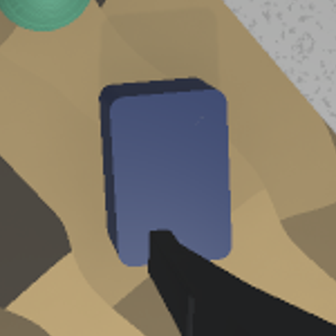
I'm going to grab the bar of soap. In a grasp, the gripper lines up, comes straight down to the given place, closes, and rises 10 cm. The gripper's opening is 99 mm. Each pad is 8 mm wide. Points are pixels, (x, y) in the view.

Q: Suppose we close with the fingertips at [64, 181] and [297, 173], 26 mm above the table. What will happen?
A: The fingers miss it, and close on air.
